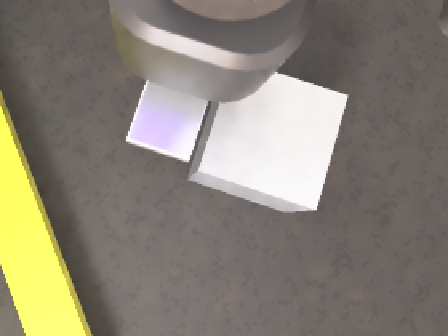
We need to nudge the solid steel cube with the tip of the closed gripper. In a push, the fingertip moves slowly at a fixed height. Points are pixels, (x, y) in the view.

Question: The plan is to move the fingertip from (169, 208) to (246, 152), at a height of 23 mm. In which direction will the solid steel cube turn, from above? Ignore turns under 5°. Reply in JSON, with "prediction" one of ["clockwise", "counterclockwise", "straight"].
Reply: {"prediction": "clockwise"}
